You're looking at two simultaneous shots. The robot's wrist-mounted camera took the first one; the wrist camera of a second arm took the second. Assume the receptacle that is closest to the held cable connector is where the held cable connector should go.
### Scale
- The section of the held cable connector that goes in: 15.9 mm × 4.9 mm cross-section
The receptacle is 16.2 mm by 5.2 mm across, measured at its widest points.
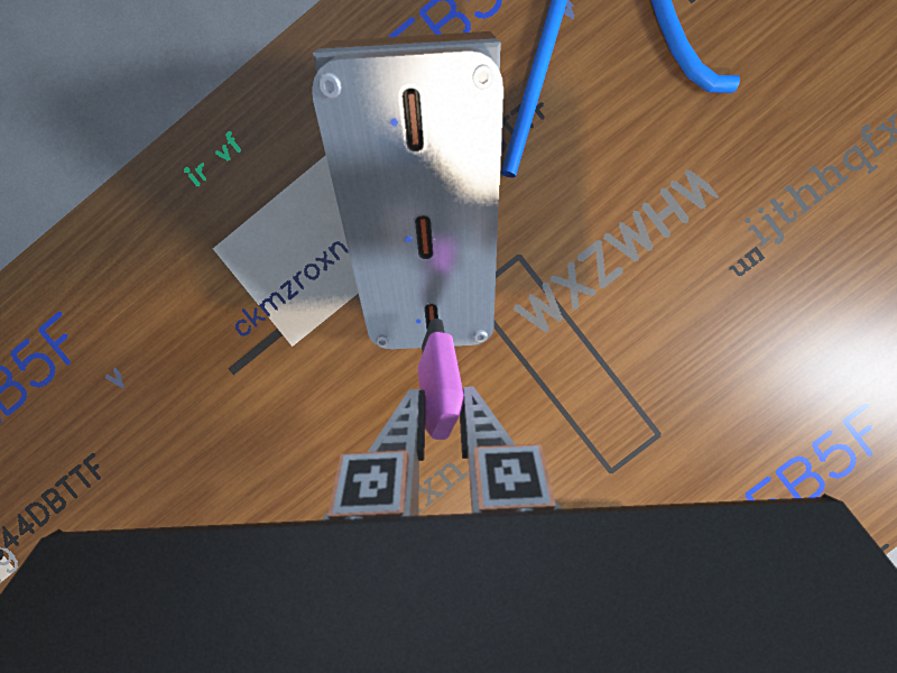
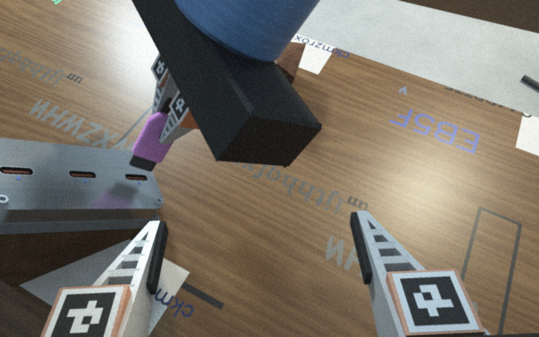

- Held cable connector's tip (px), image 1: (431, 334)
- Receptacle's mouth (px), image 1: (432, 320)
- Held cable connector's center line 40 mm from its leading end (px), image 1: (443, 420)
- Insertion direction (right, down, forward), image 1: [-0.03, -0.66, 0.75]
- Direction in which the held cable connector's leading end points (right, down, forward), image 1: [-0.12, -0.66, 0.74]
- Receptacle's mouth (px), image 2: (136, 177)
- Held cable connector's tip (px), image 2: (140, 166)
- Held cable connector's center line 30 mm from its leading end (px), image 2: (160, 132)
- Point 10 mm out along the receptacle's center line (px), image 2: (142, 167)
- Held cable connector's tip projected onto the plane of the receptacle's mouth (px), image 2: (134, 177)
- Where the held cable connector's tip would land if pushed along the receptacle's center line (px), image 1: (432, 317)

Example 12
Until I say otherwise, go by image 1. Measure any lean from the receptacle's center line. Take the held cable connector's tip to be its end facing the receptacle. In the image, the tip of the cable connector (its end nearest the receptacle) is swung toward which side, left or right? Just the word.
left

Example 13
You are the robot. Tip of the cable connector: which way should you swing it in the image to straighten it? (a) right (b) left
a

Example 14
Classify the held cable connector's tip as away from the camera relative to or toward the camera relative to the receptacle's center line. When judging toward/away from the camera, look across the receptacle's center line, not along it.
Toward

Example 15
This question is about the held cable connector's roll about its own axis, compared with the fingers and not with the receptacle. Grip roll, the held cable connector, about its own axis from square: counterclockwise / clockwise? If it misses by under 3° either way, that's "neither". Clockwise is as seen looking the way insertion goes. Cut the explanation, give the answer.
Clockwise

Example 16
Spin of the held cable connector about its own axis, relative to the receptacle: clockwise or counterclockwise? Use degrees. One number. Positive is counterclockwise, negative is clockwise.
-20.1

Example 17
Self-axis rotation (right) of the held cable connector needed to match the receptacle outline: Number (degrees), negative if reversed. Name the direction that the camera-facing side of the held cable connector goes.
-20.1

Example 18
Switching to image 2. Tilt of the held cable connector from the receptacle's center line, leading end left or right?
Right
